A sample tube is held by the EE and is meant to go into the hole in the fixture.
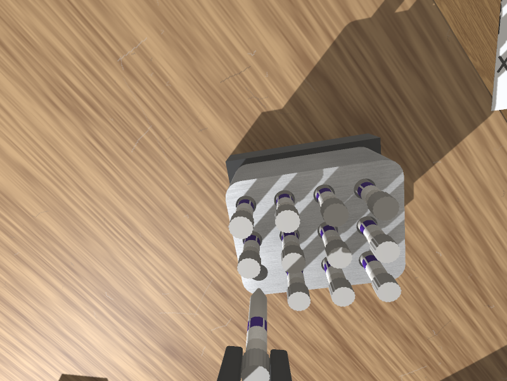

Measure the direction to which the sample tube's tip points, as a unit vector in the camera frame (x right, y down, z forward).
[0.04, -0.30, 0.95]
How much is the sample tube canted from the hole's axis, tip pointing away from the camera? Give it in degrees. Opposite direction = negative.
0
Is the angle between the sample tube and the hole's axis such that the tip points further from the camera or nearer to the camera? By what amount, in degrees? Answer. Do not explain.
0°
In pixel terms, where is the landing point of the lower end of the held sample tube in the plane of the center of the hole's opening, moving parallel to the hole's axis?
(259, 276)
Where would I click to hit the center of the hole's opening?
(258, 272)
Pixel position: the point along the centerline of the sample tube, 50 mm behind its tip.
(255, 361)
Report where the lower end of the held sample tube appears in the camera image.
(258, 289)
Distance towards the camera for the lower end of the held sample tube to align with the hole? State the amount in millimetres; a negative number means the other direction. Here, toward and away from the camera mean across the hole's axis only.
+3
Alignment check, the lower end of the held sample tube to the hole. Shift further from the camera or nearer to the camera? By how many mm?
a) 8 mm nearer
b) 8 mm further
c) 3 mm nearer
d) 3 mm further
c
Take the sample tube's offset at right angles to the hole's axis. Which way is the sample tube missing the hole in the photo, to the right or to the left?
It's missing it to the right.
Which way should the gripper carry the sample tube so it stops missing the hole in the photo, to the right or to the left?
It should carry it to the left.
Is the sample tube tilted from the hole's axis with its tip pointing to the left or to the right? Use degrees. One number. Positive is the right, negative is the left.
-1
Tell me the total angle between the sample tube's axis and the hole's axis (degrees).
1°
